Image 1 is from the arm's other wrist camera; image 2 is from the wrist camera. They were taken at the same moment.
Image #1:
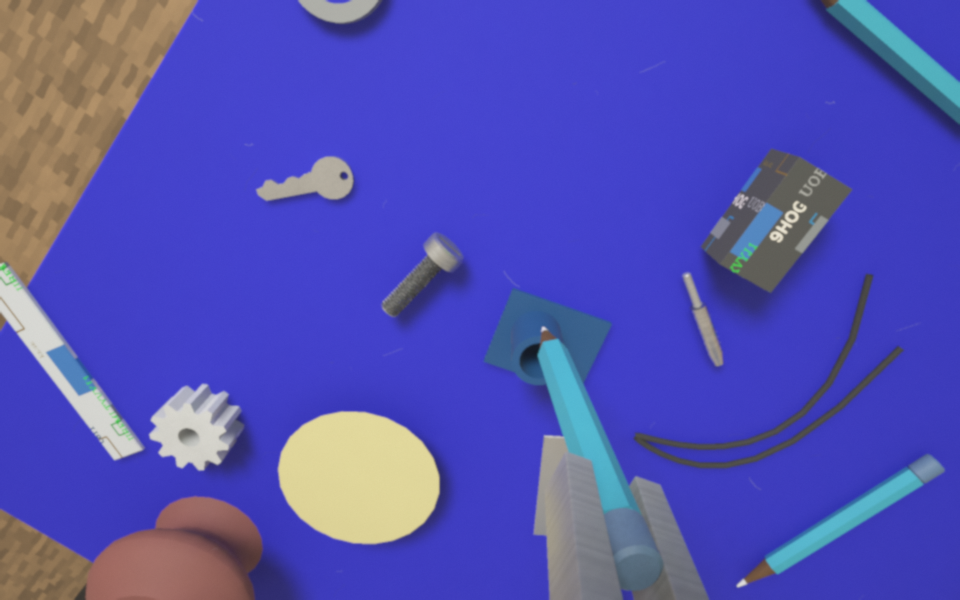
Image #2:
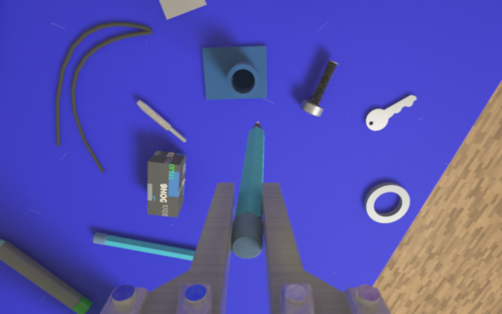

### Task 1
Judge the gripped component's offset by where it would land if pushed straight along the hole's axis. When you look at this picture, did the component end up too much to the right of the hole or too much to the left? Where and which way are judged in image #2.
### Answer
right

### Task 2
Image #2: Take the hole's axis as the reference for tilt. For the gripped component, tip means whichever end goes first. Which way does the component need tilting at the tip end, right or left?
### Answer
Left

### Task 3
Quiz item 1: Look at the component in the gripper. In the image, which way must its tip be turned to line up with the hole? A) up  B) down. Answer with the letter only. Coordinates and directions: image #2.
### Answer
B

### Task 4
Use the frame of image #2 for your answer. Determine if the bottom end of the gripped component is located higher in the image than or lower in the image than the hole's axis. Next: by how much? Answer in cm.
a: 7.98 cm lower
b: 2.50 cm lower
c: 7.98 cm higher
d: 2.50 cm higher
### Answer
b
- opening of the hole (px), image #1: (539, 361)
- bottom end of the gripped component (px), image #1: (543, 328)
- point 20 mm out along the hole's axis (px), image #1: (541, 383)
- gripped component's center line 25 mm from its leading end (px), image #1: (553, 353)
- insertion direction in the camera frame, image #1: [0.04, -0.37, 0.93]
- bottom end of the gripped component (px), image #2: (257, 122)
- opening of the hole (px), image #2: (243, 81)
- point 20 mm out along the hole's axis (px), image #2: (242, 85)
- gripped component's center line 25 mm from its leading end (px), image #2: (256, 135)
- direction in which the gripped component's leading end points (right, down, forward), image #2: [0.05, -0.42, 0.91]
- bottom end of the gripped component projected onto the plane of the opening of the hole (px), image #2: (257, 114)
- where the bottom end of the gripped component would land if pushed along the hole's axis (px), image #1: (539, 305)

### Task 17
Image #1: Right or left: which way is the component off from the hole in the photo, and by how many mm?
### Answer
Right, 3.5 mm

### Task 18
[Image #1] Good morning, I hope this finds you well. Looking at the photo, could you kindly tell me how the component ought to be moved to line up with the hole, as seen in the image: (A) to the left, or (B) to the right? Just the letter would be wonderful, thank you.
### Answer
A
